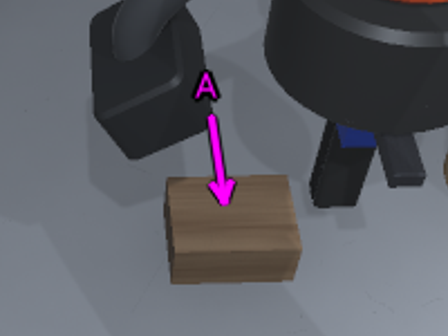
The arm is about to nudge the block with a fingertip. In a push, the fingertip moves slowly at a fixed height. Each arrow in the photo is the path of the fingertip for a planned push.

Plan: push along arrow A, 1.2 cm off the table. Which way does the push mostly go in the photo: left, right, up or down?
down

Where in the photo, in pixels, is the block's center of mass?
(229, 229)

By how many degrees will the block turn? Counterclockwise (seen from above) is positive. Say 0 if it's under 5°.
0
